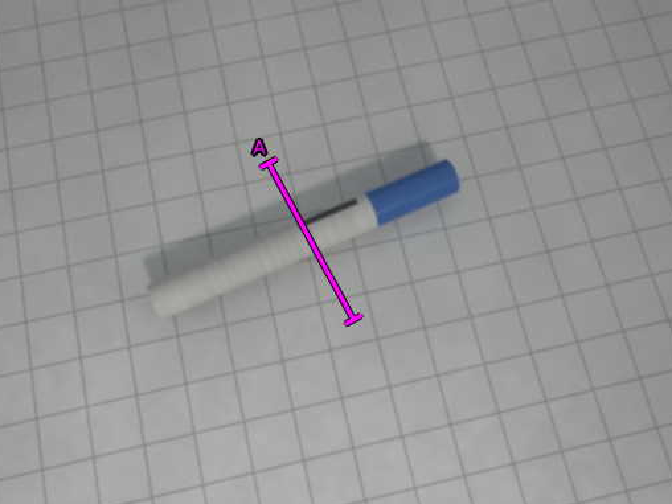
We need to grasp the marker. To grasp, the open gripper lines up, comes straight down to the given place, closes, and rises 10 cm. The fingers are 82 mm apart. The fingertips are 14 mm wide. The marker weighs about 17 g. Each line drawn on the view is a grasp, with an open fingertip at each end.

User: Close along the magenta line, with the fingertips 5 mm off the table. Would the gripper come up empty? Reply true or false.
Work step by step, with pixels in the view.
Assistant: Open fingertips: (268, 163) and (353, 319)
Way in: clear.
The fingers overlap it by 11 mm from their tips.
Width at the pads: 16 mm
Once gripped, the pads press on it head-on.
Weight: about 17 g
Center of mass: (308, 236), 1 mm horizontally from the middle of where it's gripped
The pads can hold that.
Answer: false
